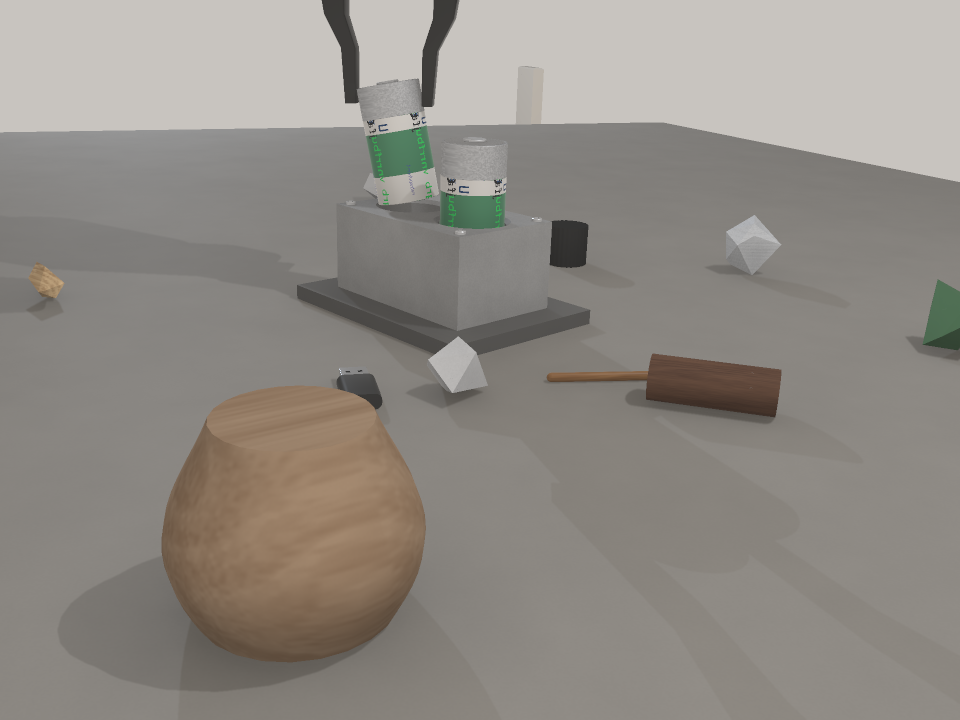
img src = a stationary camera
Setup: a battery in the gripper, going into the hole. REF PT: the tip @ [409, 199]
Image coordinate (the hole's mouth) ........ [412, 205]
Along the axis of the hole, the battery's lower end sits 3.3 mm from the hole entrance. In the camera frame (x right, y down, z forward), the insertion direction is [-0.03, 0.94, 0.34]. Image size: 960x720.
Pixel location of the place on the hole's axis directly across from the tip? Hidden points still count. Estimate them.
[412, 199]

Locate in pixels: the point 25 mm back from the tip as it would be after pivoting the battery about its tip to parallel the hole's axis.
[409, 152]

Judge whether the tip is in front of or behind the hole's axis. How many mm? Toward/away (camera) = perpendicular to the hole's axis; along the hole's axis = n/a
Unclear from this view: probably between 7.0 mm in front and 6.0 mm behind. A closer look or another angle would help.

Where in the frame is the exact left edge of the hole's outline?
[379, 204]

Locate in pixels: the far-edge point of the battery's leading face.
[409, 196]

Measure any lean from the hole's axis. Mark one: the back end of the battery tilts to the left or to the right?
left

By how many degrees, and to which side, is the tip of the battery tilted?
11° to the right

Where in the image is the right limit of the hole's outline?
[445, 206]

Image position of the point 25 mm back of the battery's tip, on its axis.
[400, 152]

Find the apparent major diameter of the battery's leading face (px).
61

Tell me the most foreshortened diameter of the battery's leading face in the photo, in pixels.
7

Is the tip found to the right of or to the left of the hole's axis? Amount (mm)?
1.9 mm left

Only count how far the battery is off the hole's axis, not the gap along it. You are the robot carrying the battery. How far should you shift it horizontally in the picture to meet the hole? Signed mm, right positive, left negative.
+1.9 mm

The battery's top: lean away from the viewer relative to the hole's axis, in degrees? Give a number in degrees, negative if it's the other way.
+4

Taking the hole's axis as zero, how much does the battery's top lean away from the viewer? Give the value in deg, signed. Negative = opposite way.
+4

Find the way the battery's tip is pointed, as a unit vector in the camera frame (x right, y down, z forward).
[0.16, 0.95, 0.28]
